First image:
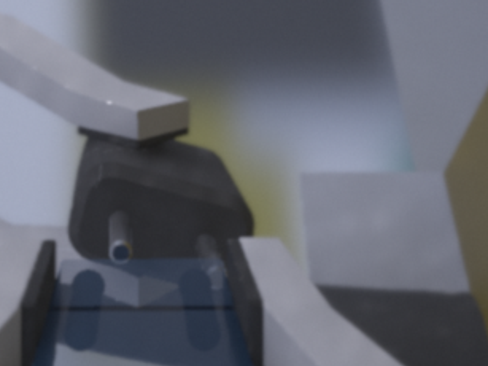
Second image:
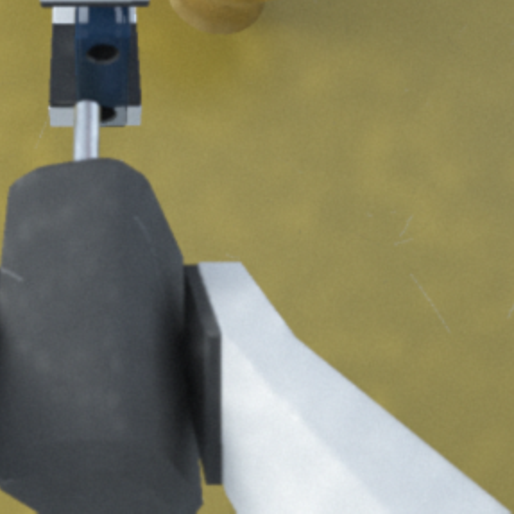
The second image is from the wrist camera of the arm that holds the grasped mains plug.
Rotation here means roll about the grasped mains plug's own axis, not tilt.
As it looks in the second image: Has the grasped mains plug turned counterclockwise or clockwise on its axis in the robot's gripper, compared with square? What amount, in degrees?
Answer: Counterclockwise, 16 degrees
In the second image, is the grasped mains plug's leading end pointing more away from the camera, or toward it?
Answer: Away
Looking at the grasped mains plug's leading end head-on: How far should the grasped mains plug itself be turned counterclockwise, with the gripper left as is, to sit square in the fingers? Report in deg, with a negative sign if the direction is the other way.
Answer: 16
